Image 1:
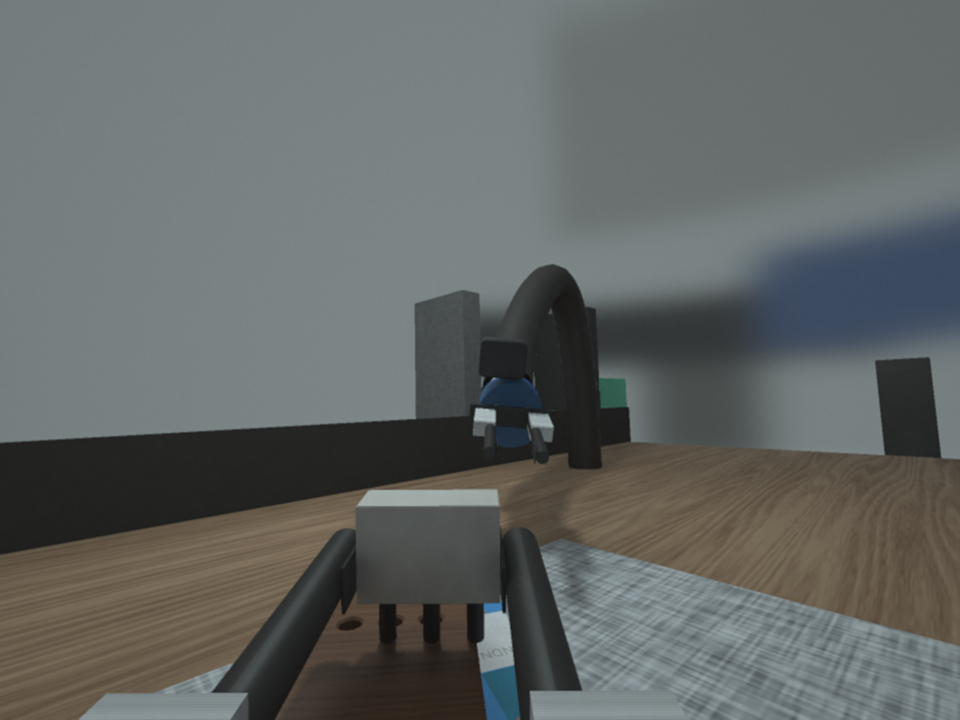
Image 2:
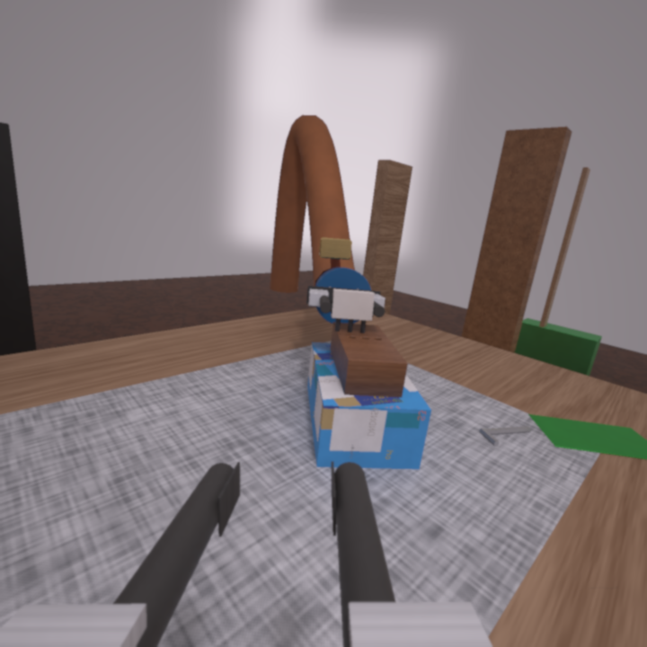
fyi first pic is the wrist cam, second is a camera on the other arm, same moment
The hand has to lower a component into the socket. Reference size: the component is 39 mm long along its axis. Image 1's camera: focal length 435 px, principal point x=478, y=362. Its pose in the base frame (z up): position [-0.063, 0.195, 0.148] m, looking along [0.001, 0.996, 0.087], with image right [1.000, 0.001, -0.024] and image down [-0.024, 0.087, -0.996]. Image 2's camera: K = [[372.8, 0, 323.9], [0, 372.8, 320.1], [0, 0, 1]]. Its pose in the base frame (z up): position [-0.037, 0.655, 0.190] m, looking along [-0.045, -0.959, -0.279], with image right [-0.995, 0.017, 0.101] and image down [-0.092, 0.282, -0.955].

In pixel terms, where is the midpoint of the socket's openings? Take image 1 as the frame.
x=391, y=620
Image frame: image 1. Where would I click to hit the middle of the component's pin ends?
x=431, y=637
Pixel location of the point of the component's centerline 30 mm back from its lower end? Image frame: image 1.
x=430, y=529
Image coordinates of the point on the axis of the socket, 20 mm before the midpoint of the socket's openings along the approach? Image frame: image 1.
x=390, y=551
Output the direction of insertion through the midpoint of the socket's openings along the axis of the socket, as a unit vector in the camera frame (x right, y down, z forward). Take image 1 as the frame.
[0.02, 1.00, -0.09]
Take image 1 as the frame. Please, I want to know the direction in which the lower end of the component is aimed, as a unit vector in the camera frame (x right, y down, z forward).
[0.01, 1.00, 0.04]
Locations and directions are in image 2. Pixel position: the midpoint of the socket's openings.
x=365, y=337
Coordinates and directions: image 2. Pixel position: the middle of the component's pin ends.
x=349, y=332
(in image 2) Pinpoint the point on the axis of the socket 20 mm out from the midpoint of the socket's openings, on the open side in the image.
x=368, y=317
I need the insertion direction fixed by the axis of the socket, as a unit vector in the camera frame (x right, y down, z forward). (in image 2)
[-0.10, 0.95, 0.28]
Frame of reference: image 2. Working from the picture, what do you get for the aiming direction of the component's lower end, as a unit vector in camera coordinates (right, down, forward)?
[-0.08, 0.98, 0.16]
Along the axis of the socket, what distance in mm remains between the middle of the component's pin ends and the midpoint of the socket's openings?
1 mm
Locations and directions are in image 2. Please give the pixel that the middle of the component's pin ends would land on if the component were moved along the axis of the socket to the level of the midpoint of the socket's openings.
x=349, y=332
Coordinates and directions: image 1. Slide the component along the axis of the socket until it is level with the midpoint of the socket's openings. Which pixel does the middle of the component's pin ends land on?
x=431, y=640
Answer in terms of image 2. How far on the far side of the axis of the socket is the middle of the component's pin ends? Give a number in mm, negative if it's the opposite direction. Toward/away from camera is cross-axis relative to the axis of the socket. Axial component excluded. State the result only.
9
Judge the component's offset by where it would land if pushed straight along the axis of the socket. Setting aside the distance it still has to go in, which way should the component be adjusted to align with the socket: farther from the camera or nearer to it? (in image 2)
Nearer
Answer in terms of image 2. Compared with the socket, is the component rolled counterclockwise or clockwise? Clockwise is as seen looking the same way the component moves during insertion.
Clockwise
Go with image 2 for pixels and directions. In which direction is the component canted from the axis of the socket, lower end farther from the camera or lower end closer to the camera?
Closer
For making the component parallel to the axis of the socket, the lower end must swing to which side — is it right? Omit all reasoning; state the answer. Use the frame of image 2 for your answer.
No
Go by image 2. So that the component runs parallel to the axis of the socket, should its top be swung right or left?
Right
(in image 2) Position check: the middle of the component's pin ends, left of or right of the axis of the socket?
Left
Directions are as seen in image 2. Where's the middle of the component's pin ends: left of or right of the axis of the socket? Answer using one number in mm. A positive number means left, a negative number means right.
15
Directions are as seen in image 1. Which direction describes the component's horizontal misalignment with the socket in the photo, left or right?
Right
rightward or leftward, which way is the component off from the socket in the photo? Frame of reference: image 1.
rightward
